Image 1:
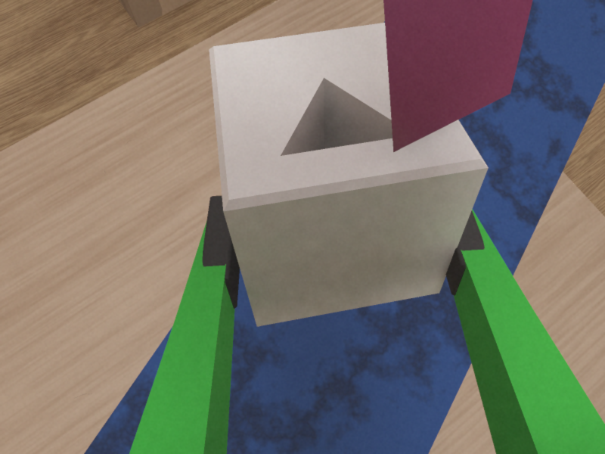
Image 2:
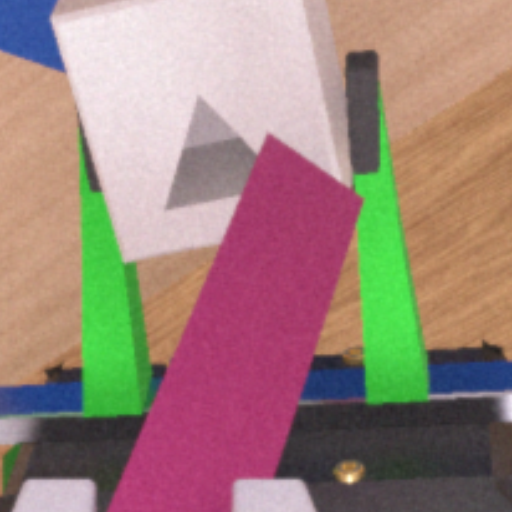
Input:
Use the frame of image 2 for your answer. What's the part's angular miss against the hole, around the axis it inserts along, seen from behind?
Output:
13.1 degrees counterclockwise

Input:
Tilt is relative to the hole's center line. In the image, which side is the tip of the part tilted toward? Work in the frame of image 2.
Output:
Right

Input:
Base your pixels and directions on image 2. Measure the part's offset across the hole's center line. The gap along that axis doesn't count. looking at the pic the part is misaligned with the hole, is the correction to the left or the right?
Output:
to the left

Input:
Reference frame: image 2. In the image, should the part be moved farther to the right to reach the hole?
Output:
No

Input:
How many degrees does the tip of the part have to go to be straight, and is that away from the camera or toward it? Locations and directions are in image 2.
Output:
9.1°, away from the camera

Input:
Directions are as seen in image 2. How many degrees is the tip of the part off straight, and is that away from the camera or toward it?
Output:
9.1°, toward the camera
